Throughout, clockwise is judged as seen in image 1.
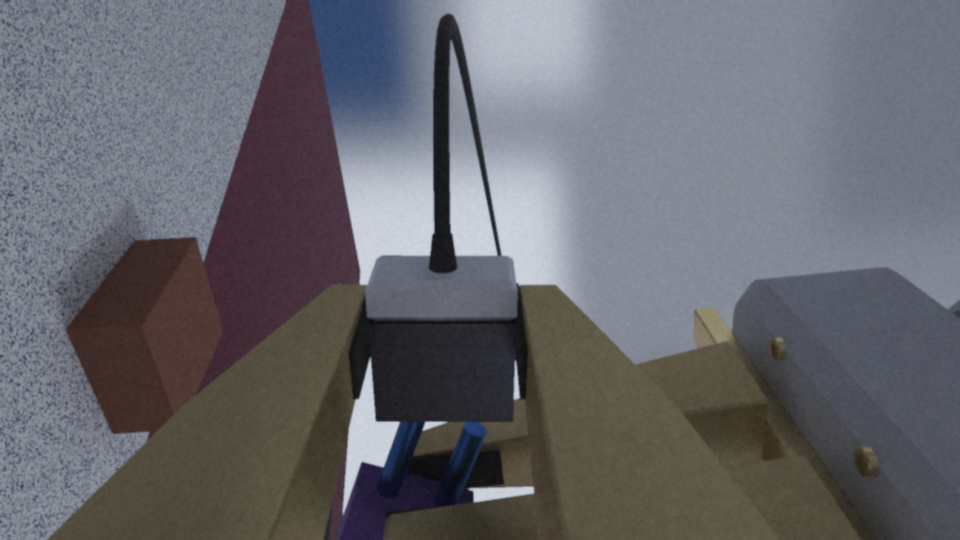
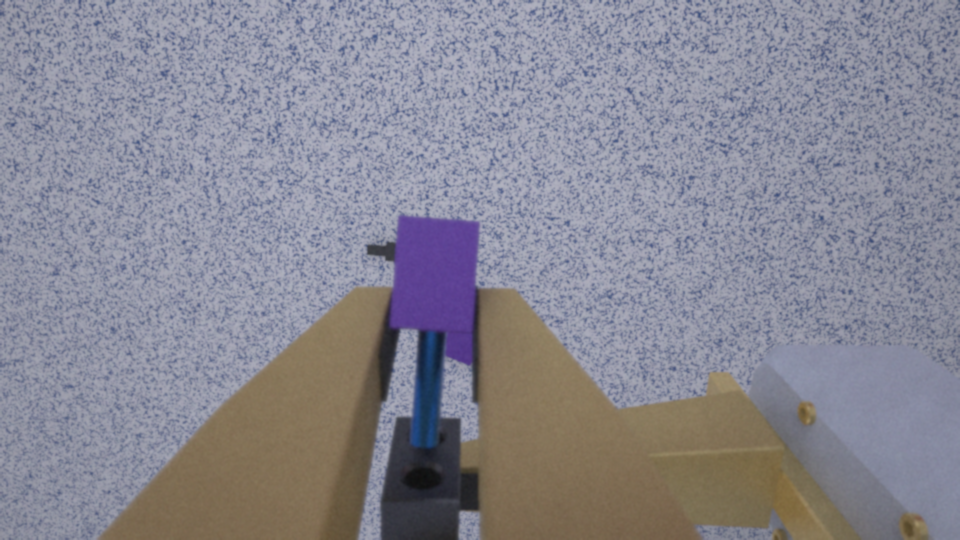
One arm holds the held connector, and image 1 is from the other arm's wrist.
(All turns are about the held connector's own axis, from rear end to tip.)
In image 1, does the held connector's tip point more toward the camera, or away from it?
toward
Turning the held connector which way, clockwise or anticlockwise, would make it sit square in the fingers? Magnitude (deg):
1° anticlockwise
